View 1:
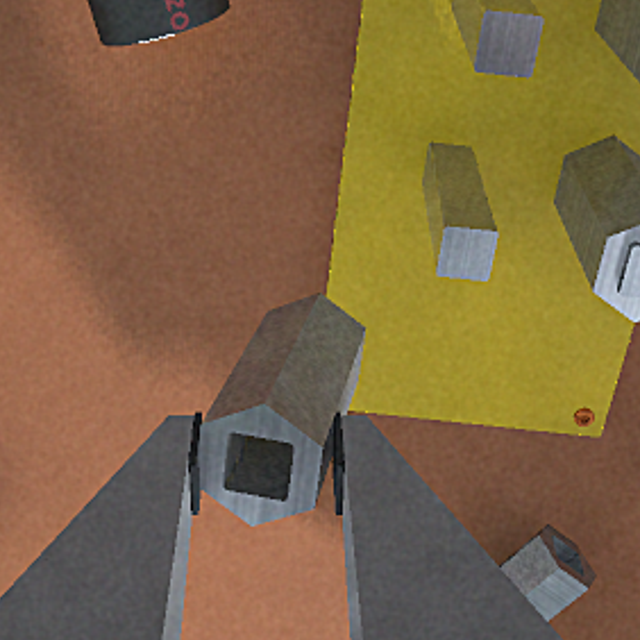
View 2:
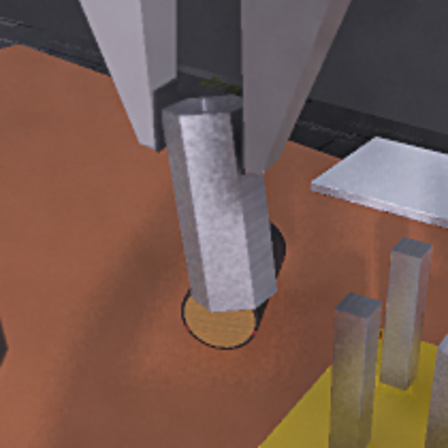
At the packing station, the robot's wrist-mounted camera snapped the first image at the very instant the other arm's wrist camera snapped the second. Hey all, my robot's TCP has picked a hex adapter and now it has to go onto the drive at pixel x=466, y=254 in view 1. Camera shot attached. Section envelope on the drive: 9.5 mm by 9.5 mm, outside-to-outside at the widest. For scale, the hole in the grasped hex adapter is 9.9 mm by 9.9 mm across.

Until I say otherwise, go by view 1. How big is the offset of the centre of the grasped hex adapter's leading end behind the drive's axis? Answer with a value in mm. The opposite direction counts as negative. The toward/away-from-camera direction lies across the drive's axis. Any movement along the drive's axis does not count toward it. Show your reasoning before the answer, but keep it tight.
View 1: leading end at (313, 345), drive at (466, 254)
View 2: leading end at (234, 295), drive at (358, 305)
Let g be the gap along the axis, d the offset away from view 1's camera, and s the offset to the right in view 1
s ≈ -28.4 mm
In view 1 it looks 9.2 mm out along the axis: 0.4 g + 0.9 d + 0.16 s = 9.2
In view 2 it looks 0.4 mm out along the axis: 0.85 g - 0.52 d - 0.11 s = 0.4
Solving: g = 4.8 mm, d = 13.1 mm
Answer: 13.1

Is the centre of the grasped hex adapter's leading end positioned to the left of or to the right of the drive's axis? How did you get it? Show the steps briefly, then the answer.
Leading end at (313, 345), drive at (466, 254)
Gap along the axis ≈ 4.9 mm
Pushed straight on, it lands at (314, 332)
Its miss has a component of 157.4 px to the left
Scale that way ≈ 5.54 px/mm
Offset = 157.4 / 5.54 = 28.4 mm
Answer: left

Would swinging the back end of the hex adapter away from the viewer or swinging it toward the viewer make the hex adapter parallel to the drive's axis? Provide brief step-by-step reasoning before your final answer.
Leading end at (313, 345)
30 mm back along its center line: (280, 418)
If it were straight, that would be at (307, 433)
The difference has a component of 15.1 px toward the viewer
At about 5.38 px/mm, that's 15.1 / 5.38 = 2.8 mm
Its back end leans asin(2.8 / 30) = 5° that way, so its leading end points away from the viewer
Answer: away

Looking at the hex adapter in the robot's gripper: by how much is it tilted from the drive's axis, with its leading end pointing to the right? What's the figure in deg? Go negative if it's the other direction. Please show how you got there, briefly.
Leading end at (313, 345)
30 mm back along its center line: (280, 418)
If it were straight, that would be at (307, 433)
The difference has a component of 26.0 px to the left
At about 6.27 px/mm, that's 26.0 / 6.27 = 4.1 mm
Its back end leans asin(4.1 / 30) = 8° that way, so its leading end points to the right
Answer: 8

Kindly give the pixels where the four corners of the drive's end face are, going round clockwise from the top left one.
(444, 225), (499, 231), (488, 281), (435, 275)

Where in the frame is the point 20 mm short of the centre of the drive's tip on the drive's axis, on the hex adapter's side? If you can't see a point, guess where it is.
(477, 303)

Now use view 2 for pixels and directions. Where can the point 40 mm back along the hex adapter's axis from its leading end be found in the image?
(211, 132)

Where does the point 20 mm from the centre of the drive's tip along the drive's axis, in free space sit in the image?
(363, 235)

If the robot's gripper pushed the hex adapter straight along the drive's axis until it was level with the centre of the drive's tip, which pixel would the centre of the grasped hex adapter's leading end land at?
(235, 312)

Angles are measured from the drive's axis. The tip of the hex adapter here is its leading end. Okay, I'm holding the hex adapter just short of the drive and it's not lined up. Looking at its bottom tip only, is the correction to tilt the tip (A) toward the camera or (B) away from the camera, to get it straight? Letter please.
B

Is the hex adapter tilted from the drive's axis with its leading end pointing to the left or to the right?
right

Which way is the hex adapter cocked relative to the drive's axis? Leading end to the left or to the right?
right
